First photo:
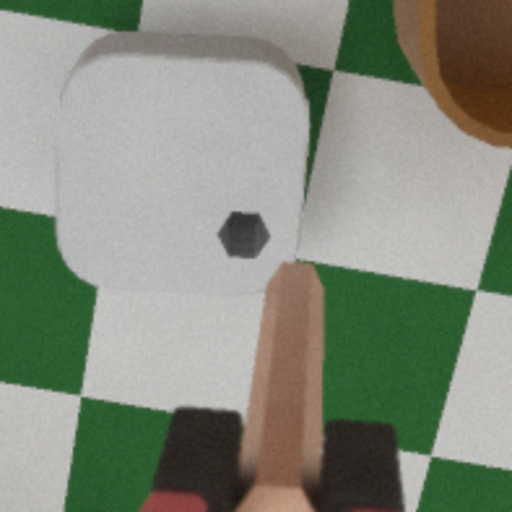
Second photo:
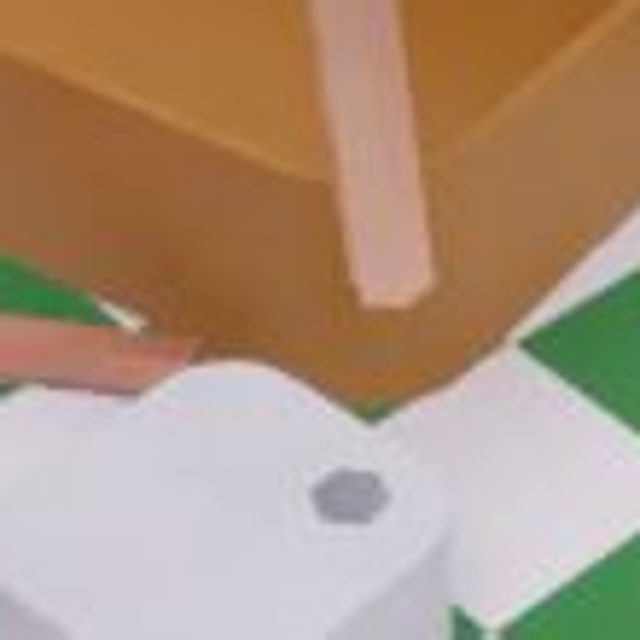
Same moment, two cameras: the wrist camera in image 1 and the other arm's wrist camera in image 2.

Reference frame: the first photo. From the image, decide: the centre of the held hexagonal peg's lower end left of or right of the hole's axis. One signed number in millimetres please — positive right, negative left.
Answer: 8
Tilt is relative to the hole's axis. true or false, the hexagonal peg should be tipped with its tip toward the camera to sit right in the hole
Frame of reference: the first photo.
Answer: true
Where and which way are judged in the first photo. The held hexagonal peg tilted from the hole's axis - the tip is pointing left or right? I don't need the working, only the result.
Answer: right
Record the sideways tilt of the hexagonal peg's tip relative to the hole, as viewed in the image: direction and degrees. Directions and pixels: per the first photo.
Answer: Right, 3.8°
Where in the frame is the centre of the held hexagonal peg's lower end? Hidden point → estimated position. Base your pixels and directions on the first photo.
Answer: (295, 286)
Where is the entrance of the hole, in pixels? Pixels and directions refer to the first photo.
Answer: (243, 235)
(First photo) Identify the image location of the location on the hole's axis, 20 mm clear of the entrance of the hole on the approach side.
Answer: (245, 270)
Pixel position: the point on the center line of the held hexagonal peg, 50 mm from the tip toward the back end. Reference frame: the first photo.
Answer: (286, 393)
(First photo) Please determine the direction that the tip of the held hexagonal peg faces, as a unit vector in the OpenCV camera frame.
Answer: [0.11, -0.35, 0.93]
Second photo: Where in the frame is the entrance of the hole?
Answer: (351, 496)
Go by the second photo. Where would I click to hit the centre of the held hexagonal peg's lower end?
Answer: (392, 280)
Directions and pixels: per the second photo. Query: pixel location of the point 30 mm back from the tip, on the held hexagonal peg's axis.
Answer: (359, 61)
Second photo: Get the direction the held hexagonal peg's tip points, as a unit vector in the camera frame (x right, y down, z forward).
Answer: [0.05, 0.76, 0.64]
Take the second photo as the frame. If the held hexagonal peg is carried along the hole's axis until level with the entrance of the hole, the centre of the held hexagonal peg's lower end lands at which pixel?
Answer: (398, 458)
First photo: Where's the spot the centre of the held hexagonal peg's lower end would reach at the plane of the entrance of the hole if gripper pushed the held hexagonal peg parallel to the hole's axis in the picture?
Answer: (288, 237)
